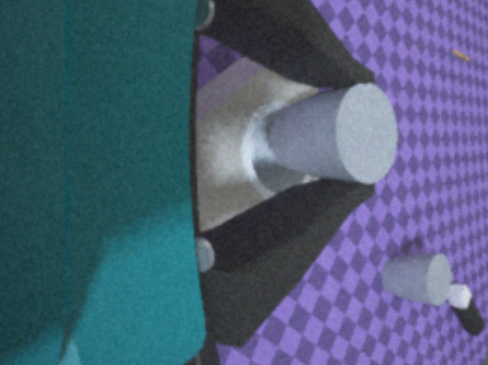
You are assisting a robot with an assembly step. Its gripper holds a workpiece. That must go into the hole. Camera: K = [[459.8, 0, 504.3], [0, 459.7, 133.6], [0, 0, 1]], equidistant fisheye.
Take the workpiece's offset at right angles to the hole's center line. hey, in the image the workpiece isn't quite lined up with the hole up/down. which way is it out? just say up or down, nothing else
up
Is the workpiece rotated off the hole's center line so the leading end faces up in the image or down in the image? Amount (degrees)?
Up, 1.1°
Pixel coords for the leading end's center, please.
(294, 137)
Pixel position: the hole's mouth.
(282, 152)
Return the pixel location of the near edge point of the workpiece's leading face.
(270, 138)
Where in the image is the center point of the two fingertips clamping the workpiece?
(345, 133)
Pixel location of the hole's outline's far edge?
(309, 149)
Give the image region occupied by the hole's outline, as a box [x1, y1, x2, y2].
[250, 110, 310, 193]
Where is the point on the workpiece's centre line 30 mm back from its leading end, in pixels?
(356, 133)
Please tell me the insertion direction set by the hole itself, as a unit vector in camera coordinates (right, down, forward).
[-0.94, 0.06, 0.34]
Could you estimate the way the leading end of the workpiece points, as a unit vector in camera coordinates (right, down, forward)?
[-0.93, 0.05, 0.36]
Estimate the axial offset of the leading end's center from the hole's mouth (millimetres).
7 mm
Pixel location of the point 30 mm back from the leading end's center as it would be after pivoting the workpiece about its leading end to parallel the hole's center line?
(357, 131)
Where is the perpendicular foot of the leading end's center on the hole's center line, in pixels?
(295, 151)
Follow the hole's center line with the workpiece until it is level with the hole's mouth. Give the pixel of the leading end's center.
(281, 138)
